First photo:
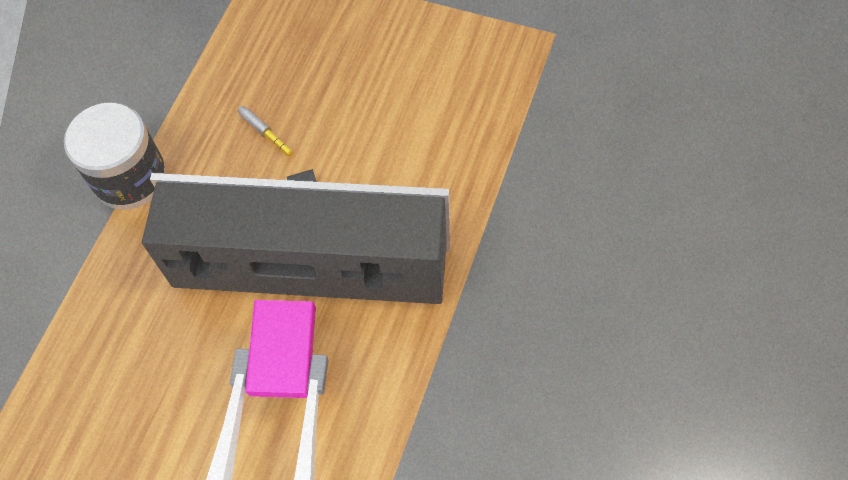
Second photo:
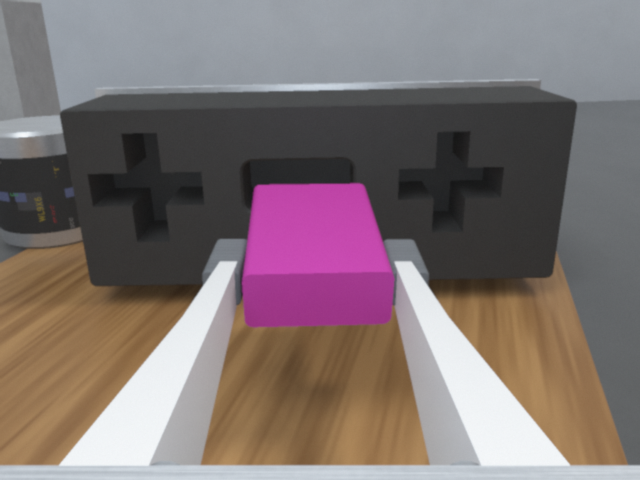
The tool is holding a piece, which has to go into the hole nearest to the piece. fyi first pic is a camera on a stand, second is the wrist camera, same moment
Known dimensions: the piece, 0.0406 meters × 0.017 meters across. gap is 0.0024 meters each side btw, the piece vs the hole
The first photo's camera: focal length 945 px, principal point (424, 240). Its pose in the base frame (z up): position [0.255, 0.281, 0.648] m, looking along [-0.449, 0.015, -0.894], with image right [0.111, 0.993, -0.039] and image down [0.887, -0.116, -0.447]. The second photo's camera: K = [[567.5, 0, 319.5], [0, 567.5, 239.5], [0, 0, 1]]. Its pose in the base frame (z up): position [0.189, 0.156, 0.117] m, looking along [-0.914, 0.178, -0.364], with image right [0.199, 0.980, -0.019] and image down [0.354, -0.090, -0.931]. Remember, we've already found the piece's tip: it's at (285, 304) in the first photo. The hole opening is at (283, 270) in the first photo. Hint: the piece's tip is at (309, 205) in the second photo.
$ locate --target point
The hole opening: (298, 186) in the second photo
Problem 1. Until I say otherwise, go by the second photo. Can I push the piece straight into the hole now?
Not yet. Swing the piece's back end 3° left and 6° closer to the camera, pivoting on its tip. Move the piece 5.0 mm left. Then push it straight in.
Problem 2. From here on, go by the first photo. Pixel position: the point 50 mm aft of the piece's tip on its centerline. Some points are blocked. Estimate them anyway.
(279, 376)
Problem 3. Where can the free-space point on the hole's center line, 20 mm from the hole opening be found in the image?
(279, 297)
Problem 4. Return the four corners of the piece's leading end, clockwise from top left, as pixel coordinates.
(253, 299), (313, 301), (316, 308), (258, 306)
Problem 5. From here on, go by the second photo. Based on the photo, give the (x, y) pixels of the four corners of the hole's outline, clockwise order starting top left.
(241, 161), (353, 159), (353, 210), (244, 212)
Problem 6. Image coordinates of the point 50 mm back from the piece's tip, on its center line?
(316, 276)
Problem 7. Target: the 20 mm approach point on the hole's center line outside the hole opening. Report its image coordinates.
(296, 201)
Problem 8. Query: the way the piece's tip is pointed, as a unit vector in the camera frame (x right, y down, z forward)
[-0.05, -0.46, 0.88]
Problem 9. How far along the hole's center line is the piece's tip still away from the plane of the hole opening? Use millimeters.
24.8 mm
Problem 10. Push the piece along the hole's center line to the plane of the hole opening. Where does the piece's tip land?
(310, 187)
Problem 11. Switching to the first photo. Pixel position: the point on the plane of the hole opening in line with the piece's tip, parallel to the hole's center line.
(290, 271)
